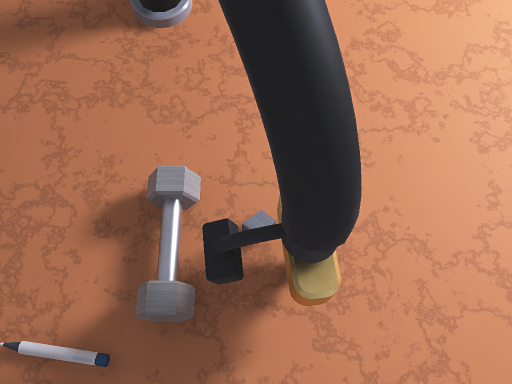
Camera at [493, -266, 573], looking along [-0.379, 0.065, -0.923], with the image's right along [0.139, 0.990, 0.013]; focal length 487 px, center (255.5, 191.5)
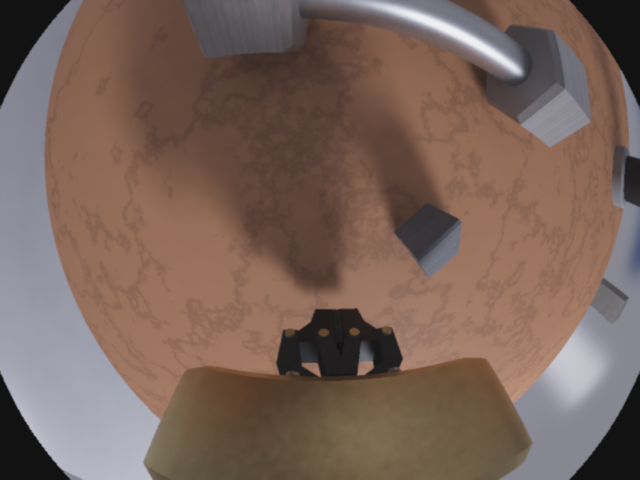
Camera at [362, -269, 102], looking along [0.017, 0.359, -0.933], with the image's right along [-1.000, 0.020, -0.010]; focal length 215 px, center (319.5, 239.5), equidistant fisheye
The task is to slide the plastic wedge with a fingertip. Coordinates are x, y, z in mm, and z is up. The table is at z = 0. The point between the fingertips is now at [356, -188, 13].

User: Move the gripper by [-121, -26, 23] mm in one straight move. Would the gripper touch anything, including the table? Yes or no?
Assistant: No

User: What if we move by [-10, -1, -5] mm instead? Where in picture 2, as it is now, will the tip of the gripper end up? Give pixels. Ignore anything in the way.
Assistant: [353, 312]
